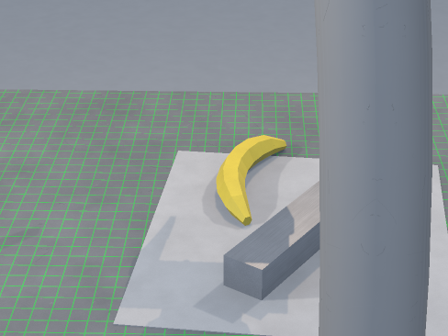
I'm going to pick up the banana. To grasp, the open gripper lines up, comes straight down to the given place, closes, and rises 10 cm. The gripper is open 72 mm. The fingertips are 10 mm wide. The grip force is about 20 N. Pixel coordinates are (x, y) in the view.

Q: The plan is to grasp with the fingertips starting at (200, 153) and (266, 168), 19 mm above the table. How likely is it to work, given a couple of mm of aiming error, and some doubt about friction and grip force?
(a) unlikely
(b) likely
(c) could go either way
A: c
